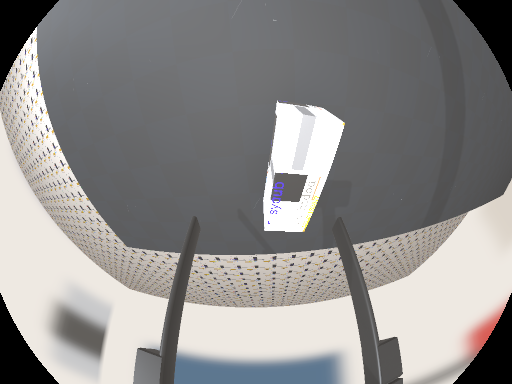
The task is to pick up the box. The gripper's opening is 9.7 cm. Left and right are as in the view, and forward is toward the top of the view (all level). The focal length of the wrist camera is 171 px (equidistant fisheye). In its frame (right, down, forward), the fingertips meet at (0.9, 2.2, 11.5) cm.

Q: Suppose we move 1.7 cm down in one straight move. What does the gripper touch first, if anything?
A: Nothing
